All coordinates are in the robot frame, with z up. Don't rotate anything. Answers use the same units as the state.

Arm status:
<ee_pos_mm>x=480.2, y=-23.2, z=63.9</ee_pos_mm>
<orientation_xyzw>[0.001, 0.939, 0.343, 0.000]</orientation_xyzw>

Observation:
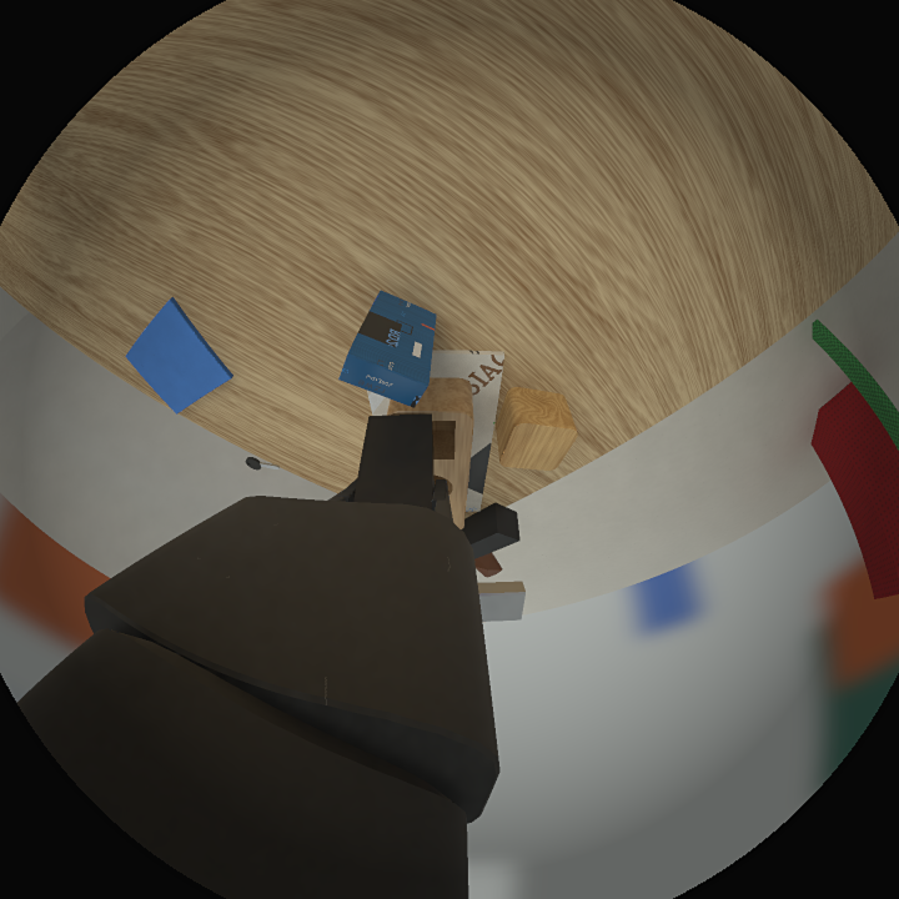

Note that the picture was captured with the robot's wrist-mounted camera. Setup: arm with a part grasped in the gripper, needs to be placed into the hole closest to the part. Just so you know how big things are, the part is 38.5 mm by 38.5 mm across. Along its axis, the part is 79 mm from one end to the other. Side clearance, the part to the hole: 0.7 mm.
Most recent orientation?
[0.001, 0.939, 0.343, 0.000]
